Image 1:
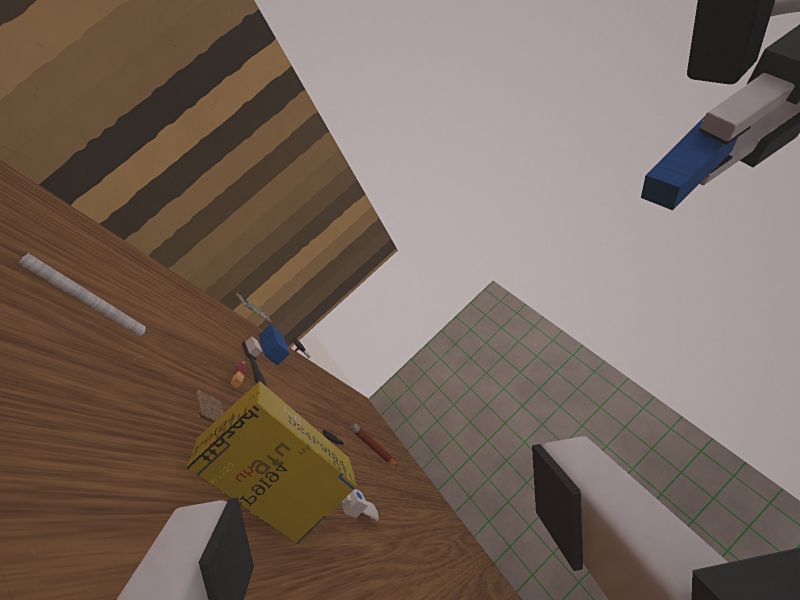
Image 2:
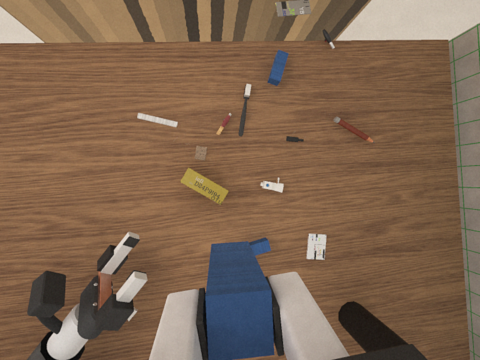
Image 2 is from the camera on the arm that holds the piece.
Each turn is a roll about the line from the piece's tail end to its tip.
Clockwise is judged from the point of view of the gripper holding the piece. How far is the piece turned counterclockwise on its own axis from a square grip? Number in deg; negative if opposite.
-5
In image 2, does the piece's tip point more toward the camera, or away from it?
Away
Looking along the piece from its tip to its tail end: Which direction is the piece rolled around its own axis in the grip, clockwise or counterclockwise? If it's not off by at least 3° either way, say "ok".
Counterclockwise
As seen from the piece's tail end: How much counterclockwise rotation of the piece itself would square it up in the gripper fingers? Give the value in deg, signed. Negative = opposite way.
5
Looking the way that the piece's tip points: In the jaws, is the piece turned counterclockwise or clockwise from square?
Clockwise
